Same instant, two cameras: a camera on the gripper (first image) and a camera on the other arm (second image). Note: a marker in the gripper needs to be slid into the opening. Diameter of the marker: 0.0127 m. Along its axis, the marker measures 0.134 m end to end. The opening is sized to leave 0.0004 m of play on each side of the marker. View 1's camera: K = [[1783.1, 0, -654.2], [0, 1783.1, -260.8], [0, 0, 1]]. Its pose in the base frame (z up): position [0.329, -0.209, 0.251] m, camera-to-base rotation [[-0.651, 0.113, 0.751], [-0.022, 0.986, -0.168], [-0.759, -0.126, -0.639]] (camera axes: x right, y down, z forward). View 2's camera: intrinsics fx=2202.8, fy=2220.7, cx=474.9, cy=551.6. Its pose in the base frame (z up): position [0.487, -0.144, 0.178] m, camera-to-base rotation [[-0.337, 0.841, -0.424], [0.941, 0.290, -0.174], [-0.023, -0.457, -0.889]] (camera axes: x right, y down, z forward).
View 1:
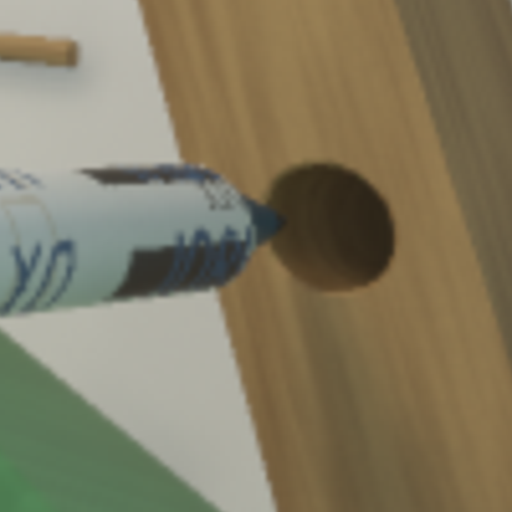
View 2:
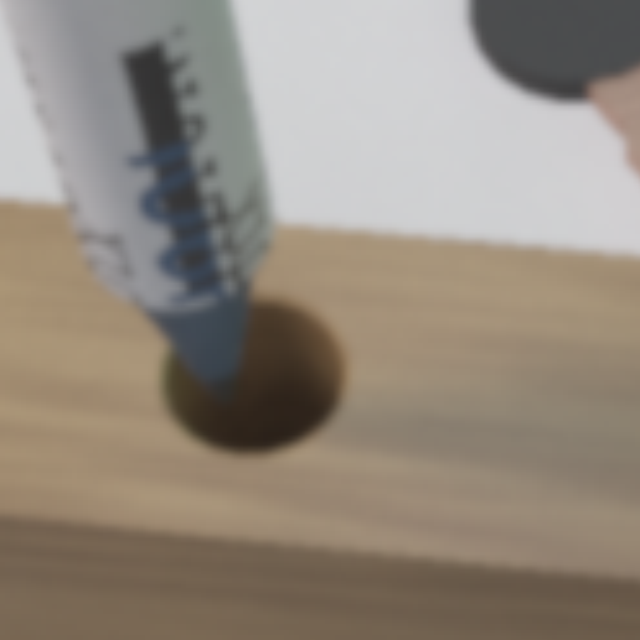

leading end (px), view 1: [281, 220]
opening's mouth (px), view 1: [326, 228]
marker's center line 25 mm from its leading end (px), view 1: [173, 228]
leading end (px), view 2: [224, 395]
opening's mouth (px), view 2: [254, 373]
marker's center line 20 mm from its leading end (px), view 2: [181, 237]
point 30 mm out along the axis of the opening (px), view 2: [201, 118]
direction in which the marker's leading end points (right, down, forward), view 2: [0.04, 0.45, 0.89]
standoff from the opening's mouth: 2 mm
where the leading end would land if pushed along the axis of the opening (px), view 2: [228, 411]
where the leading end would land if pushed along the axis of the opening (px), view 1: [290, 219]

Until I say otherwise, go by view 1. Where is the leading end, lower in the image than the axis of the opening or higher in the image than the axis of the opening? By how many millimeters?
1 mm higher

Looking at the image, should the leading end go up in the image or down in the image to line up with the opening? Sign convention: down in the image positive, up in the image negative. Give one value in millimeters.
1

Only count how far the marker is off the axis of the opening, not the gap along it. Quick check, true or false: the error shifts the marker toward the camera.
False
